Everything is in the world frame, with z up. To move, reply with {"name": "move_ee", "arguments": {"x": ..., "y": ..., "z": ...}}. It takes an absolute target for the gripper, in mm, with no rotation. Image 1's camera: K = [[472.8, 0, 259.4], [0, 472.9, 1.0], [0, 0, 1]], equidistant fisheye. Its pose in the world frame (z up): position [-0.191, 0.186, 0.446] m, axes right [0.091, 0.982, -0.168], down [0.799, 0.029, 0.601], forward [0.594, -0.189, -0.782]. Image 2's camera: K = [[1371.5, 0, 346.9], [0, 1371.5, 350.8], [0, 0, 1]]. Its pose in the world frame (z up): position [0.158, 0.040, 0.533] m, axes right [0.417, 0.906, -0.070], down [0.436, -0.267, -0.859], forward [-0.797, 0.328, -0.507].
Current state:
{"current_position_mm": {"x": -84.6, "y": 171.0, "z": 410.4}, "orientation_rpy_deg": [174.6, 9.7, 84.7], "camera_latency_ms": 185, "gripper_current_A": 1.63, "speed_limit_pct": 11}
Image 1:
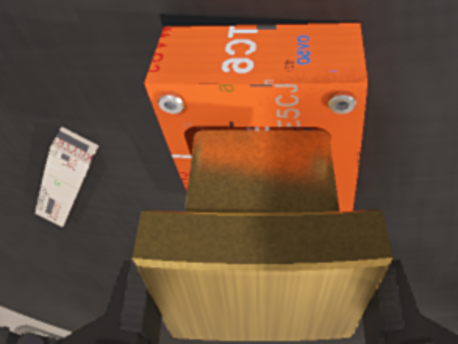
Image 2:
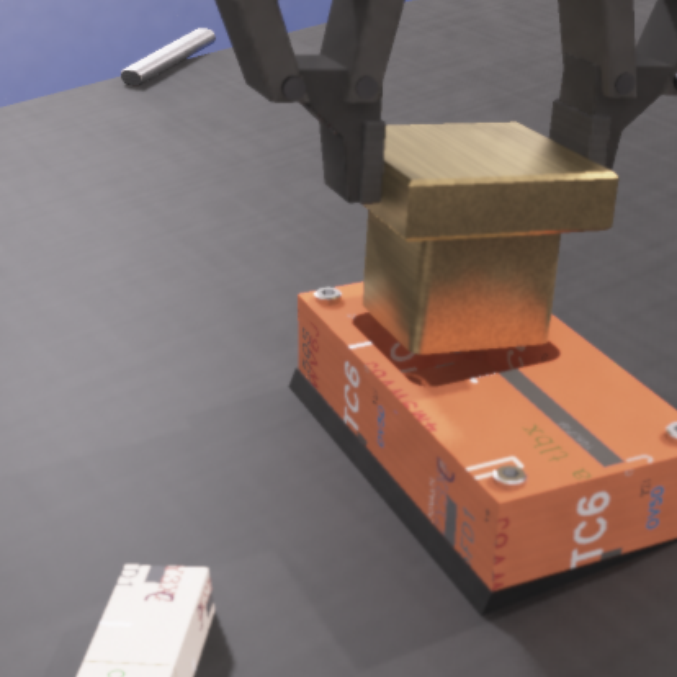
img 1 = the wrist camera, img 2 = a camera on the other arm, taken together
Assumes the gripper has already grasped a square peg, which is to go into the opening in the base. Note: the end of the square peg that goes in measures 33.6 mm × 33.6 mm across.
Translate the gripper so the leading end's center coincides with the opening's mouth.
{"name": "move_ee", "arguments": {"x": -82.6, "y": 170.2, "z": 407.7}}
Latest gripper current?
1.63 A
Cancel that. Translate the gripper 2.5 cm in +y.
{"name": "move_ee", "arguments": {"x": -84.6, "y": 196.0, "z": 410.4}}
